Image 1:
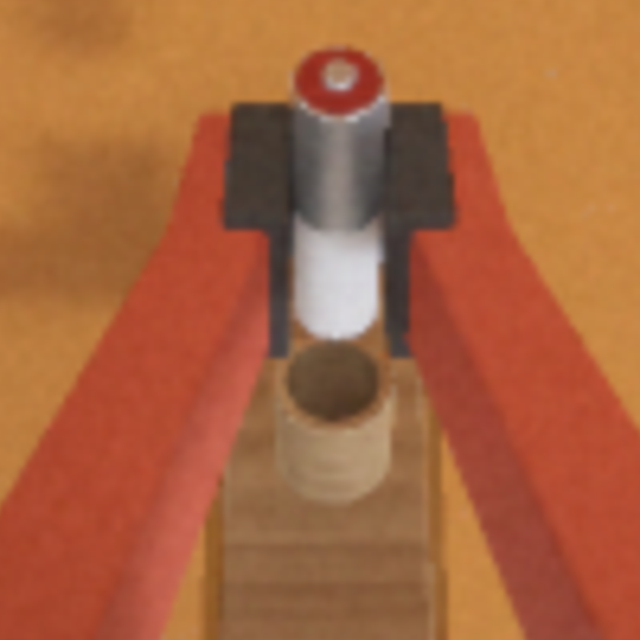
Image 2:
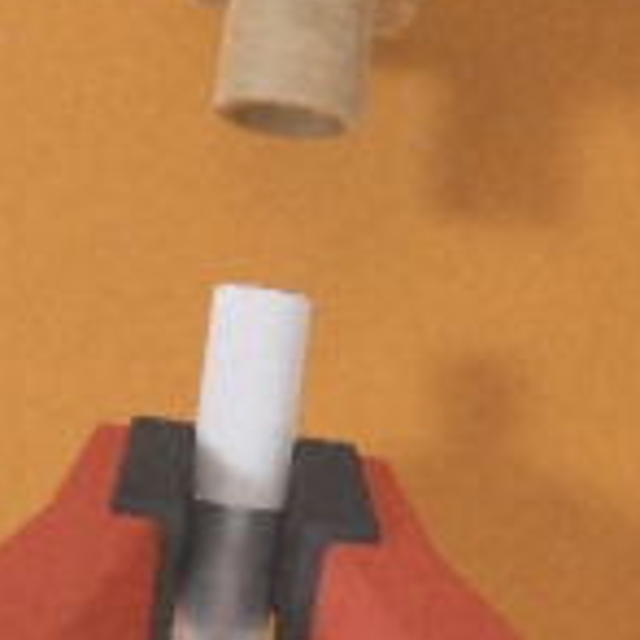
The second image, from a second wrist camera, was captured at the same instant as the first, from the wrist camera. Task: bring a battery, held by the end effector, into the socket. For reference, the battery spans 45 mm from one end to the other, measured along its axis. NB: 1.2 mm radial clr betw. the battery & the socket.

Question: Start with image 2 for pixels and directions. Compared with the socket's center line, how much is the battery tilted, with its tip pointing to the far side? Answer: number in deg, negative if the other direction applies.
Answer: 0
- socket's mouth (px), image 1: [333, 380]
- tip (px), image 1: [335, 304]
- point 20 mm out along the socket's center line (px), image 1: [334, 300]
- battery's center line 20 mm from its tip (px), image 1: [337, 212]
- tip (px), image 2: [263, 291]
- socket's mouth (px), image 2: [287, 122]
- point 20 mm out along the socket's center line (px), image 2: [264, 301]
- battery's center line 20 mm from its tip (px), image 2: [239, 476]
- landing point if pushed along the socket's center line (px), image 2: [285, 121]
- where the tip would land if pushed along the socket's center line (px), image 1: [334, 380]
